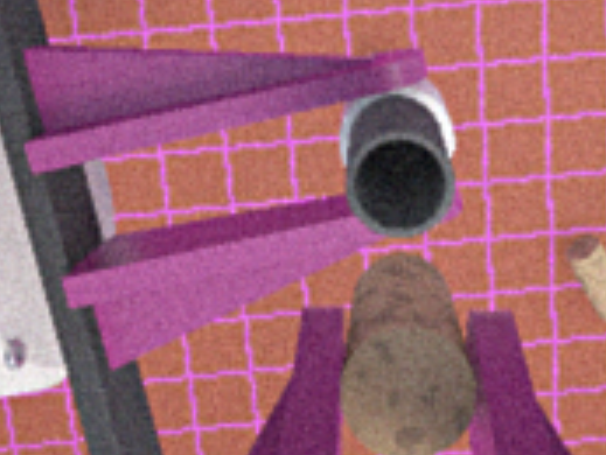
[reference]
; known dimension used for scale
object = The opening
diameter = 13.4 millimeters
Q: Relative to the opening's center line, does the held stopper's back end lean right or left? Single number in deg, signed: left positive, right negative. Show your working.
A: Leading end at (401, 301)
20 mm back along its center line: (406, 371)
If it were straight, that would be at (406, 371)
The difference has a component of 0.0 px right
At about 9.43 px/mm, that's 0.0 / 9.43 = 0.0 mm
Its back end leans asin(0.0 / 20) = 0° that way
Answer: 0
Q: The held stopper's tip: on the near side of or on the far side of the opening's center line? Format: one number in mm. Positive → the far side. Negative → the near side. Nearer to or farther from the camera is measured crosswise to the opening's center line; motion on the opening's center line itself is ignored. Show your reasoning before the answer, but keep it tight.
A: Leading end at (401, 301), opening at (400, 184)
Gap along the axis ≈ 24.9 mm
Pushed straight in, it lands at (397, 237)
Its miss has a component of 52.2 px to the far side
Scale that way ≈ 6.79 px/mm
Offset = 52.2 / 6.79 = 7.7 mm
Answer: 7.7
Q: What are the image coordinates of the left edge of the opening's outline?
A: (354, 188)
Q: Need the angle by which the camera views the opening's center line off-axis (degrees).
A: 15
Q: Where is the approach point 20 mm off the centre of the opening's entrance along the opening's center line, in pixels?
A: (404, 227)
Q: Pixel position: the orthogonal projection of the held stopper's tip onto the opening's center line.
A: (405, 239)
